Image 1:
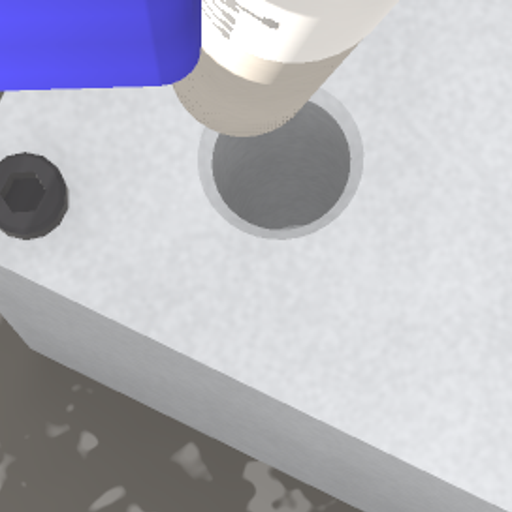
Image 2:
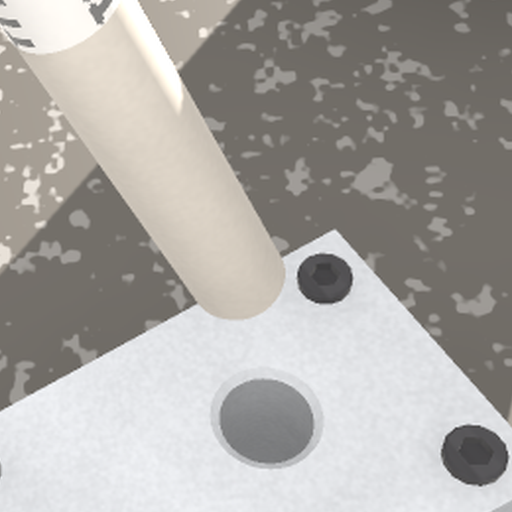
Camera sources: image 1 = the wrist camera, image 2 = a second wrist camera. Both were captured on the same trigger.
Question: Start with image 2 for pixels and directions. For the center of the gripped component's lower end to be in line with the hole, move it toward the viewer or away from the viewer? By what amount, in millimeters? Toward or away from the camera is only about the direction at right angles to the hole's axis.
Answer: Toward, 2.2 mm
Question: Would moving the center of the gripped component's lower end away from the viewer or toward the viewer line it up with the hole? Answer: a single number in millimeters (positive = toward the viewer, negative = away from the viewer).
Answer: 2.2
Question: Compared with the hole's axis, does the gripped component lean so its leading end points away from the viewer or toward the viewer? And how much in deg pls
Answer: Toward, 1 deg
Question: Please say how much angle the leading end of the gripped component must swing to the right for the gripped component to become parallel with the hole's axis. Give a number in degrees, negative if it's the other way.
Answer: -15
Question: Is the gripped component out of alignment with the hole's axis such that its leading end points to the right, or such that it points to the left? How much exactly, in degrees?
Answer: Right, 15 deg
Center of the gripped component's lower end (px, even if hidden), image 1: (241, 63)
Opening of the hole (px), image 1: (280, 158)
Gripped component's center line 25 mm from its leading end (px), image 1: (267, 7)
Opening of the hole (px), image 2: (265, 416)
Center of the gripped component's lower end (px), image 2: (240, 282)
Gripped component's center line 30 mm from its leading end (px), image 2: (127, 103)
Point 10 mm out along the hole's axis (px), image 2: (265, 382)
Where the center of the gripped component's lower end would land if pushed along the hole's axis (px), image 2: (246, 398)
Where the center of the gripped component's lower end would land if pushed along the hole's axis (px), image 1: (269, 196)
